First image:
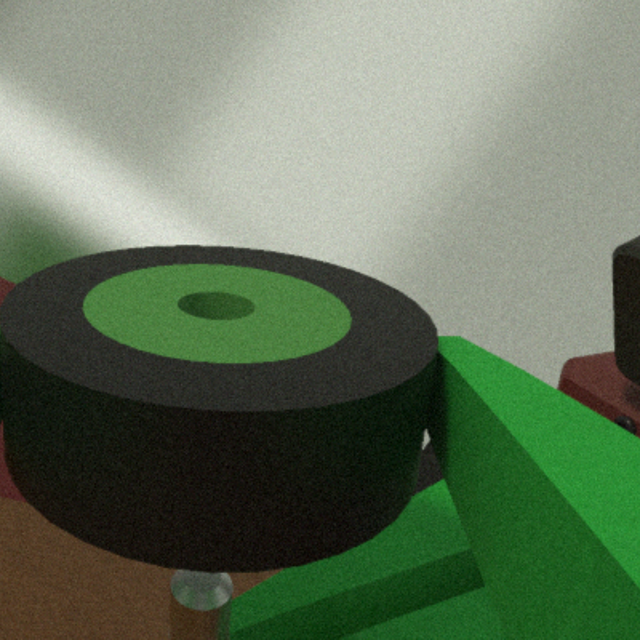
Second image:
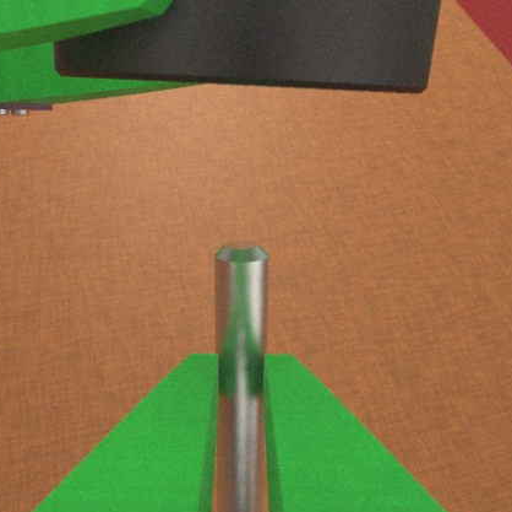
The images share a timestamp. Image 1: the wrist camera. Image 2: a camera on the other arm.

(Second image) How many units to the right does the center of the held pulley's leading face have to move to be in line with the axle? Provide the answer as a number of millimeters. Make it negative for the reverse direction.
0
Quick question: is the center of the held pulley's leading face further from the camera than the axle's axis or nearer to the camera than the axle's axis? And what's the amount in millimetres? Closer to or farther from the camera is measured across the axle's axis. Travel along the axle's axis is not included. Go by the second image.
0 mm
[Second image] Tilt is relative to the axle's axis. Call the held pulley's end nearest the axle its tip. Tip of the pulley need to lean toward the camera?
Yes
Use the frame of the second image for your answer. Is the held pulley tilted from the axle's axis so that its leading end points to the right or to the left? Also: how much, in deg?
3° left
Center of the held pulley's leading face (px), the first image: (209,434)
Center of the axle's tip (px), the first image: (202,576)
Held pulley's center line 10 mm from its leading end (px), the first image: (212,371)
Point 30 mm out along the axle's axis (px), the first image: (209,410)
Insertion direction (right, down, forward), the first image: [-0.03, 0.94, 0.35]
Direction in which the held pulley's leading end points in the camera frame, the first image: [-0.04, 0.95, 0.30]
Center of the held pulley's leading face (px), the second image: (240,85)
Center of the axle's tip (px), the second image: (241,244)
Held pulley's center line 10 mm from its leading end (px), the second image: (243,15)
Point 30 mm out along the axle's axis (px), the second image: (242,59)
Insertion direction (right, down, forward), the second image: [0.00, 0.95, 0.32]
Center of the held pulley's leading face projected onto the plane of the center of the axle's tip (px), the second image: (239,244)
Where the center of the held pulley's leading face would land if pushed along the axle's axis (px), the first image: (202,578)
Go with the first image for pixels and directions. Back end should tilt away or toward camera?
toward
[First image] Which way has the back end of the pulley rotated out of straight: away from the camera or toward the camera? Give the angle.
Away from the camera, 3°
